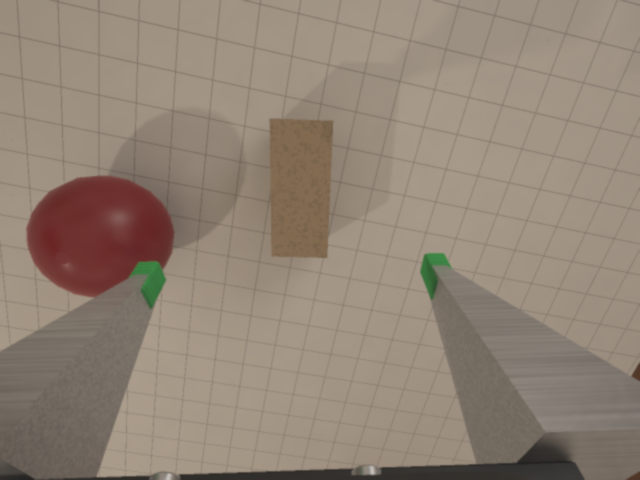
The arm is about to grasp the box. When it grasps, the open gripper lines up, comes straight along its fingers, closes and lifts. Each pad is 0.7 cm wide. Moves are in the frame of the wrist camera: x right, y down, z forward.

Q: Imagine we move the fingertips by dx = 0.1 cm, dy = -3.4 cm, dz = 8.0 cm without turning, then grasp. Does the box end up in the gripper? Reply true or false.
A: true

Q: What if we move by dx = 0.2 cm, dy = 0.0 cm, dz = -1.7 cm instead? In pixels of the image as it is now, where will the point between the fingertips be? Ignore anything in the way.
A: (293, 271)

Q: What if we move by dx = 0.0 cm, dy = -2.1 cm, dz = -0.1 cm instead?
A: (292, 212)

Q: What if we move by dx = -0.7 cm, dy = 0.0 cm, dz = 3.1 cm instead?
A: (284, 261)

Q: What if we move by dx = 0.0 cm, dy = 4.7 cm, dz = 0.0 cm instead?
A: (292, 388)
